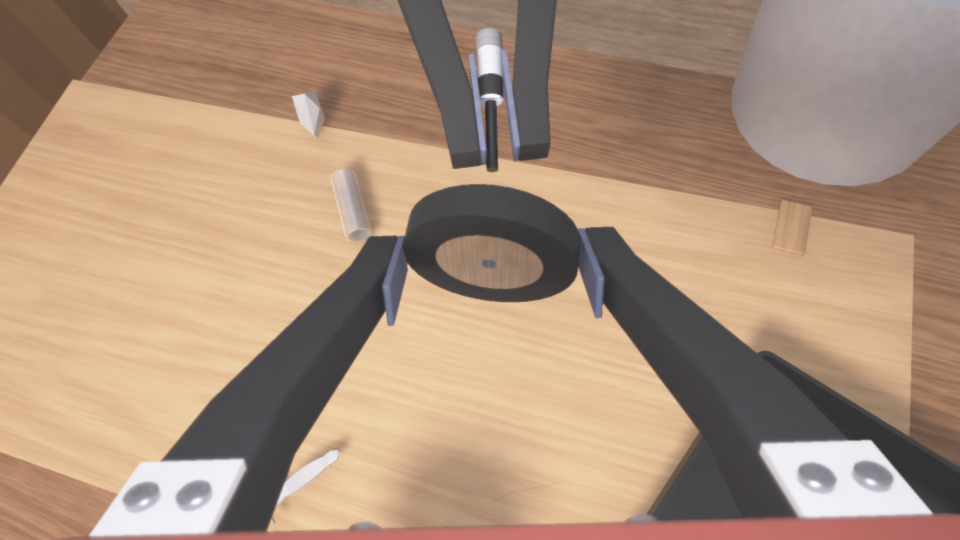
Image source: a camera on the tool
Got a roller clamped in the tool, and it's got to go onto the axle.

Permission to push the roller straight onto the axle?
No. Swing the roller's tail end 9° to the right and 15° away from the viewer, pivoting on its leading end. Then guide it straight on.
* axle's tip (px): (492, 170)
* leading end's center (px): (493, 233)
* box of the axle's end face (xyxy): [486, 167, 498, 172]
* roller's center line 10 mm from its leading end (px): (489, 261)
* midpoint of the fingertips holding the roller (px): (491, 249)
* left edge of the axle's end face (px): (486, 170)
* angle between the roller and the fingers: 37°
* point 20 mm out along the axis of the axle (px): (493, 228)
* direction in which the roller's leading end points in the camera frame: [0.15, -0.88, 0.46]
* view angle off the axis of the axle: 68°
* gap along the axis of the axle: 21.8 mm
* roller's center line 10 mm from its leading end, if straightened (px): (494, 264)
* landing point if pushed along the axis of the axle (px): (492, 169)
